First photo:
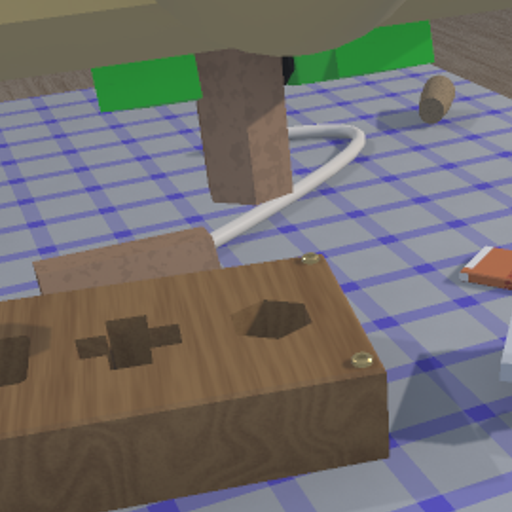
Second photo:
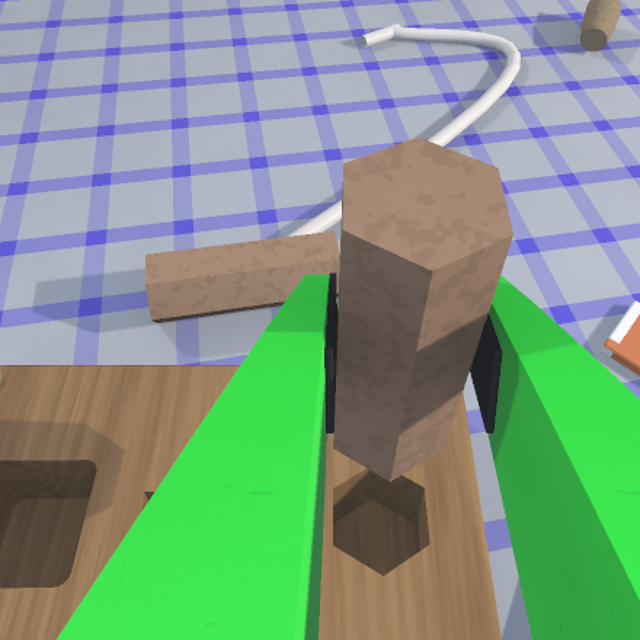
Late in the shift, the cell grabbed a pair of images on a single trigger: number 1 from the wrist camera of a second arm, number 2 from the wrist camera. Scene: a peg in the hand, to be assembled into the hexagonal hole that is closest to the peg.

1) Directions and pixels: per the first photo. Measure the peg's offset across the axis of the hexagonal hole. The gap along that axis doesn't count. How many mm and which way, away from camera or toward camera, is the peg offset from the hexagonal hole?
6.3 mm away from the camera.

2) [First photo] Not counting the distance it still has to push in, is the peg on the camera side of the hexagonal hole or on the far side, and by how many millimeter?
On the far side, 6.3 mm.

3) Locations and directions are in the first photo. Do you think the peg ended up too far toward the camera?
No

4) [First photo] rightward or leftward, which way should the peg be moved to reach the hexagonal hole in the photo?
rightward

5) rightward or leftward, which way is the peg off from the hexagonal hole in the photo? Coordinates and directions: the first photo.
leftward
